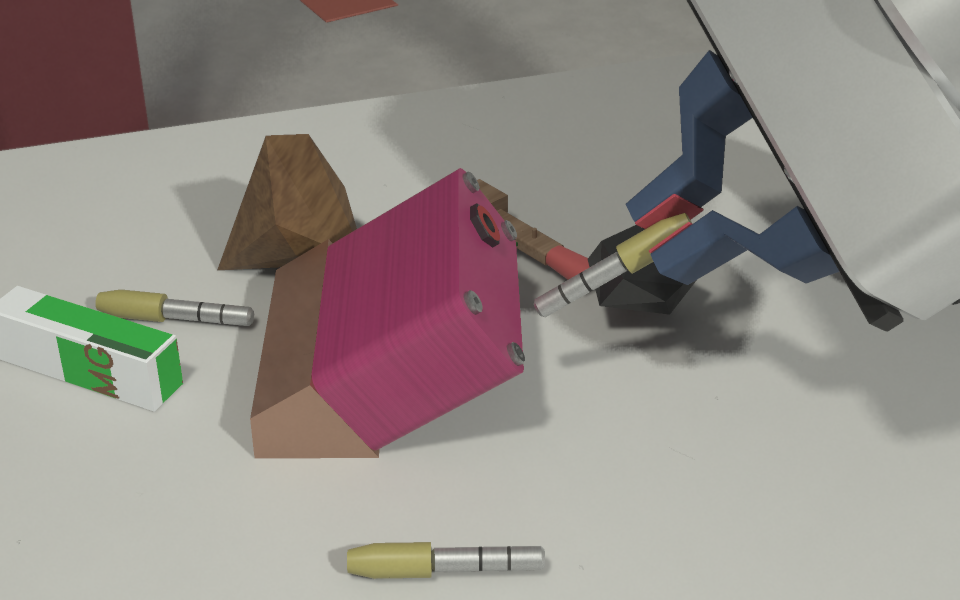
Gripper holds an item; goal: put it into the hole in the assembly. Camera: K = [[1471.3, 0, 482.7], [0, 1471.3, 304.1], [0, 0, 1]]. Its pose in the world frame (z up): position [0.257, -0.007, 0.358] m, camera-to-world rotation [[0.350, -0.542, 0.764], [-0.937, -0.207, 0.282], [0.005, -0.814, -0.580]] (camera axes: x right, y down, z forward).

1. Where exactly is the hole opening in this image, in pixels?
(488, 222)
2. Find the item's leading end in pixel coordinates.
(537, 309)
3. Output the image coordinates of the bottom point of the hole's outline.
(494, 232)
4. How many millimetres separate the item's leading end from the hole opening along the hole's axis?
2.4 mm
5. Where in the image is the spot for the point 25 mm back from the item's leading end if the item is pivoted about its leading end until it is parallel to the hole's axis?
(609, 270)
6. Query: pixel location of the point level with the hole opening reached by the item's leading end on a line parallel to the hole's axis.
(530, 313)
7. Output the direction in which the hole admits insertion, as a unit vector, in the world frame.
[-0.30, 0.77, -0.56]
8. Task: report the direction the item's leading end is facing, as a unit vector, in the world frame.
[-0.37, 0.75, -0.54]
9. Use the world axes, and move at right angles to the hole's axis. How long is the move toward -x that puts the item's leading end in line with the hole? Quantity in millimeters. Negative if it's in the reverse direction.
-16.0
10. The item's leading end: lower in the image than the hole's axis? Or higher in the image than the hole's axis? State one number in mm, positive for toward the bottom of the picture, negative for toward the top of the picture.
29.9
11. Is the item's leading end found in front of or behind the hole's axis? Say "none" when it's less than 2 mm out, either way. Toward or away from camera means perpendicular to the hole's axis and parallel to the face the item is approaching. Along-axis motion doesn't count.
in front
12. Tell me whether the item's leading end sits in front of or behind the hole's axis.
in front
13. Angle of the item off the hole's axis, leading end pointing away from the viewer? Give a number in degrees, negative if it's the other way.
-4
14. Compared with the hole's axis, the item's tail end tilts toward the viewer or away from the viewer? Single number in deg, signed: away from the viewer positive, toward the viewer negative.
4
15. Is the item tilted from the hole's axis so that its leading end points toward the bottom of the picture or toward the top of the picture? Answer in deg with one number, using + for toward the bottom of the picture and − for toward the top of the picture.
1
